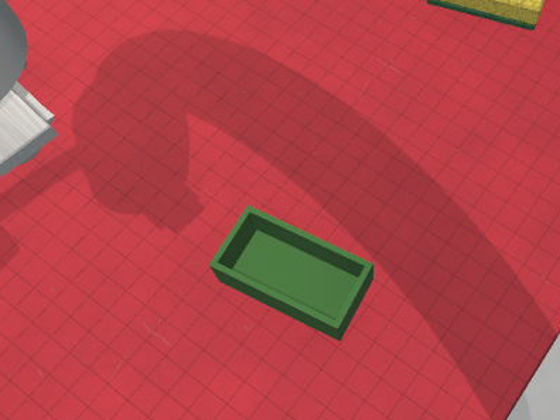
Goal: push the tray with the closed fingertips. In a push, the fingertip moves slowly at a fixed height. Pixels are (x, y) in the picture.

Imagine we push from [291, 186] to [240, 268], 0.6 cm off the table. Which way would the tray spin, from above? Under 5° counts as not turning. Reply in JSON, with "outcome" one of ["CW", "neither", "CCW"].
{"outcome": "CCW"}
